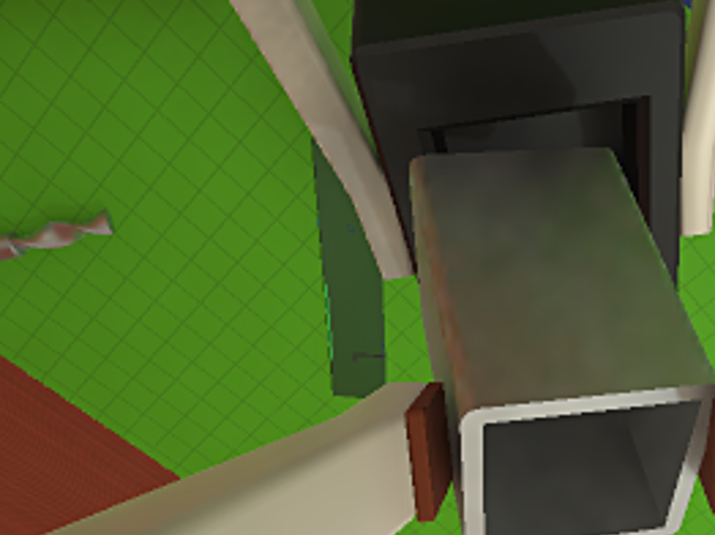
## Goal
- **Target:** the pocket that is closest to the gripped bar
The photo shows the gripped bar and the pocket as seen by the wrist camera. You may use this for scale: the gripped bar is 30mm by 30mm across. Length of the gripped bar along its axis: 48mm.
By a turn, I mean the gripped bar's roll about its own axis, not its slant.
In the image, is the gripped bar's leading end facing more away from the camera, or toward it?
away
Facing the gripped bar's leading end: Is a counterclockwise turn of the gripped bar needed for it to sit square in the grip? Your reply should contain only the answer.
no
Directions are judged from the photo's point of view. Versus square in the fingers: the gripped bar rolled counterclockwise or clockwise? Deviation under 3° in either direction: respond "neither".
clockwise
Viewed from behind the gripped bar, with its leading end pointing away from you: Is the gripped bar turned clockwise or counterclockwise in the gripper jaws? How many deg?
clockwise, 7°
